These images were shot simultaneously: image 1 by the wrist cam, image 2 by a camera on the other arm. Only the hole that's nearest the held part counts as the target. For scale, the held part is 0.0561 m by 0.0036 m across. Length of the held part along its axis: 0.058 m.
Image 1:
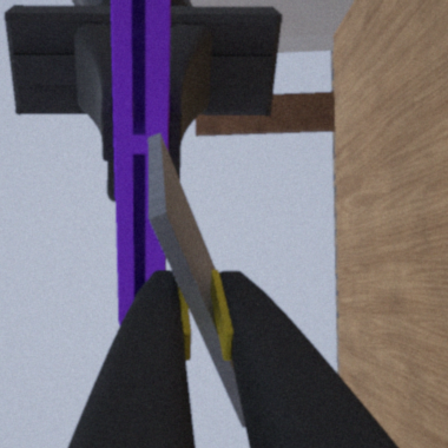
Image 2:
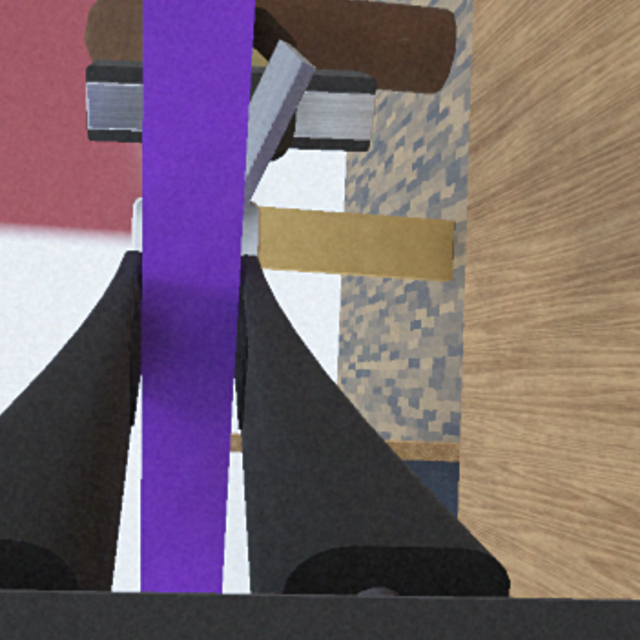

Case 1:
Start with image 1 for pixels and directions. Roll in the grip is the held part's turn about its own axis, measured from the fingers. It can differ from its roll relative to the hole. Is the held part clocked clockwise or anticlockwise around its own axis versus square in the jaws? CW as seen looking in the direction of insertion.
Anticlockwise
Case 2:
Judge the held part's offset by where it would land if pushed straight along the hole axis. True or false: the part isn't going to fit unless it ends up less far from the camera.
False
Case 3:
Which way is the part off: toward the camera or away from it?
Toward the camera, 14 mm.
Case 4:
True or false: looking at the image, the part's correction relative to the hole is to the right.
False
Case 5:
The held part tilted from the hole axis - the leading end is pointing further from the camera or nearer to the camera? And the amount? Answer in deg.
2 degrees nearer
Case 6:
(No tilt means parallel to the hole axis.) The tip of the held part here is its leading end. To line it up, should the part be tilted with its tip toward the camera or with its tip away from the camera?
Tilt it 2° with its tip away from the camera.
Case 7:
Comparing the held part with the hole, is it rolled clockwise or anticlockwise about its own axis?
Anticlockwise
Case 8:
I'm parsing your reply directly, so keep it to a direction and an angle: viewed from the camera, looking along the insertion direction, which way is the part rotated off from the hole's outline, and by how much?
counterclockwise 23°
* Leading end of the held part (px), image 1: (190, 223)
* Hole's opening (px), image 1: (139, 235)
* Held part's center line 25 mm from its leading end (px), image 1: (196, 261)
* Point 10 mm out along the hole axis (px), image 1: (139, 246)
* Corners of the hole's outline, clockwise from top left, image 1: (132, 153), (145, 153), (145, 306), (134, 306)
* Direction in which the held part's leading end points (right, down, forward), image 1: [-0.01, -0.48, 0.88]
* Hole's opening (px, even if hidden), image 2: (192, 126)
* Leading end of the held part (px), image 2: (255, 175)
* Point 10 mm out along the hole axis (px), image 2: (192, 119)
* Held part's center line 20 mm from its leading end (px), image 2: (250, 156)
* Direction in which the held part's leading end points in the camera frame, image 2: [0.03, 0.41, -0.91]
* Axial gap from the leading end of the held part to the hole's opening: 28 mm
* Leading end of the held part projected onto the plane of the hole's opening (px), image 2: (263, 203)
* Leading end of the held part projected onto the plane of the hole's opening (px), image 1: (185, 193)
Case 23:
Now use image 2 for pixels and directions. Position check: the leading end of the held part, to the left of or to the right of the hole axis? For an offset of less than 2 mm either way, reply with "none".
Right
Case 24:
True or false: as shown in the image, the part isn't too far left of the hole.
True
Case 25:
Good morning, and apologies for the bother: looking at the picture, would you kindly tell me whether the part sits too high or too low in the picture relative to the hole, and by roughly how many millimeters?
Too low, by 16 mm
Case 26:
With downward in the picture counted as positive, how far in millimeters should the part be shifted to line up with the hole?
-16 mm
